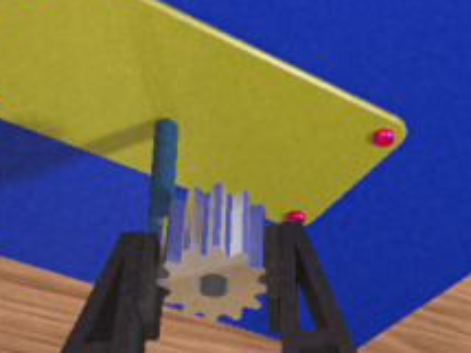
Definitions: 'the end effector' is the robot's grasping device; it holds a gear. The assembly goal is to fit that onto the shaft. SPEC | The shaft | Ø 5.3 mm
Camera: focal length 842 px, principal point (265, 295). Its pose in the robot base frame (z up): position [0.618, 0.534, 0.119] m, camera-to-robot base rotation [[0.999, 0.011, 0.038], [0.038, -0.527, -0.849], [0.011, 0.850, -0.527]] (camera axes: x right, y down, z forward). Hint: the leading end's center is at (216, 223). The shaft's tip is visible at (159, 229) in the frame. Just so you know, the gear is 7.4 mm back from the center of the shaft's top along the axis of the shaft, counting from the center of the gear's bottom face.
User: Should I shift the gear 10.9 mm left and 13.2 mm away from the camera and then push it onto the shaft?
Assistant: No. Swing the gear's tail end 10.3° away from the camera, pivoting on its leading end. Then make that move, and guide it straight on.
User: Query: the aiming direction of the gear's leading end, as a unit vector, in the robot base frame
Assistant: [0.01, -0.18, -0.98]
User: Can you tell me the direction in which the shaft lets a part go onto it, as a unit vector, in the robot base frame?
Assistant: [0.00, 0.00, -1.00]
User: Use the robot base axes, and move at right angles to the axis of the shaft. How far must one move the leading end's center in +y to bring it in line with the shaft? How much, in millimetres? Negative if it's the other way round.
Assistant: -12.4
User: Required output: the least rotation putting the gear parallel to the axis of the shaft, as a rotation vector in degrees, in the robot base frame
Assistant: [10, 1, 0]
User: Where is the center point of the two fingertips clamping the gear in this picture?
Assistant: (214, 247)
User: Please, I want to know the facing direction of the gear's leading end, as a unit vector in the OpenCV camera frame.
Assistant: [0.00, -0.74, 0.67]
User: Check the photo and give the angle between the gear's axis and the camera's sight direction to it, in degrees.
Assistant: 43.0°
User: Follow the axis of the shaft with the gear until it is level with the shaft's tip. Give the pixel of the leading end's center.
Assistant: (217, 192)
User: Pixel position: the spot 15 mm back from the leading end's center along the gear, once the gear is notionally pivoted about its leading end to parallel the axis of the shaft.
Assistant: (215, 291)
